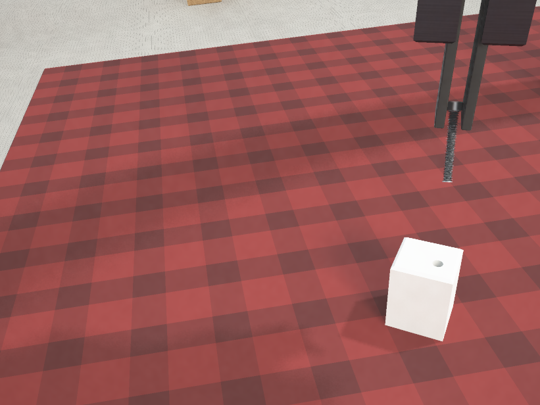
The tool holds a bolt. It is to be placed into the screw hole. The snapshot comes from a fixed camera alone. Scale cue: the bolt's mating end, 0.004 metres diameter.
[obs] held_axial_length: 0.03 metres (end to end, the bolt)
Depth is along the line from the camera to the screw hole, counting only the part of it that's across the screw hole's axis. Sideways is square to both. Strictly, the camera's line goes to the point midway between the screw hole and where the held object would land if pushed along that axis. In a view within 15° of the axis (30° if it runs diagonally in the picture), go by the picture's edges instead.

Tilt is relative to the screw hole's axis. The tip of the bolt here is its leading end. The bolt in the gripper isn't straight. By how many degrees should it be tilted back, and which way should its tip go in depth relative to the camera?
31°, tip away from the camera

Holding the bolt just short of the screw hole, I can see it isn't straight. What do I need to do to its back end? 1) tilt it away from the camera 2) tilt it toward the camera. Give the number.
2

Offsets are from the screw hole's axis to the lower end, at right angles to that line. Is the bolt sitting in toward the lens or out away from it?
in

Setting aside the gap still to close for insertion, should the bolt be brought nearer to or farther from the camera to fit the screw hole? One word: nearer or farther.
farther
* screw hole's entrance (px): (437, 263)
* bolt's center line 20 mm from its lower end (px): (452, 129)
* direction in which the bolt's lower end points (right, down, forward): [-0.06, 0.99, 0.10]
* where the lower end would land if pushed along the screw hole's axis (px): (434, 267)
